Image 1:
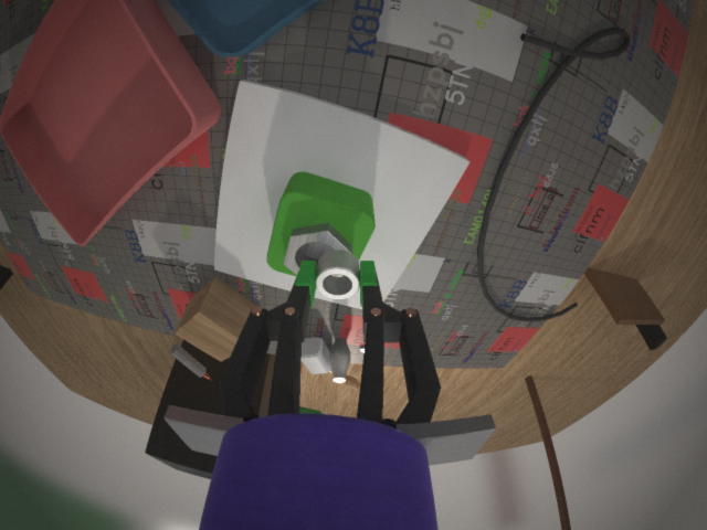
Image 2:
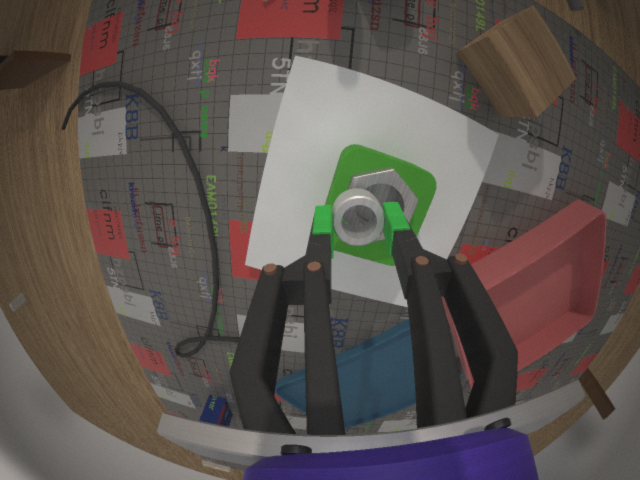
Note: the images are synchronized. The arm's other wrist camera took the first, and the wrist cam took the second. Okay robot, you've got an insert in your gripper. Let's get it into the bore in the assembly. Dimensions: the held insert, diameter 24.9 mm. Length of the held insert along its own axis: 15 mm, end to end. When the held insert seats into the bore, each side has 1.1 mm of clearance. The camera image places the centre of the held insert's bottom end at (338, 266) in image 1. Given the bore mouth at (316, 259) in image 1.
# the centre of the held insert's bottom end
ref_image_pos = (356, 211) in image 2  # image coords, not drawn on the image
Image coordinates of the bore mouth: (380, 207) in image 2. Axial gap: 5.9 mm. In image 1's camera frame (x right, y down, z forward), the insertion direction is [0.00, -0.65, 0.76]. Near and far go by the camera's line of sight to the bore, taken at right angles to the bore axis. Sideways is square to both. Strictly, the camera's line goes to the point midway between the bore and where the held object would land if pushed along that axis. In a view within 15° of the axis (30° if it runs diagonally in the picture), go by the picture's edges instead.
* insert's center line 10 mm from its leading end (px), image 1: (337, 278)
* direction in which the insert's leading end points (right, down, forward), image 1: [0.00, -0.65, 0.76]
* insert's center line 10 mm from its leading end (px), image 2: (358, 218)
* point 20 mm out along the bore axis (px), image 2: (387, 220)
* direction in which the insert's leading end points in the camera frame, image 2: [0.04, -0.41, 0.91]
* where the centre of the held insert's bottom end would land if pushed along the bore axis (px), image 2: (355, 208)
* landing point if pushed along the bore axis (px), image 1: (339, 260)
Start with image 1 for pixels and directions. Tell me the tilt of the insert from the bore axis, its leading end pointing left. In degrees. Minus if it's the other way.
0
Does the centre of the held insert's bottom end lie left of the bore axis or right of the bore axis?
right
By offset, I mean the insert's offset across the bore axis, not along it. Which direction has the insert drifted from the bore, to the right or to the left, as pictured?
It has drifted to the right.
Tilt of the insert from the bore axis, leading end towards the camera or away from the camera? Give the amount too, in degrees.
0 degrees
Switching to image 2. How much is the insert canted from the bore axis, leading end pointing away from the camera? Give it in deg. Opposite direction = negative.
0
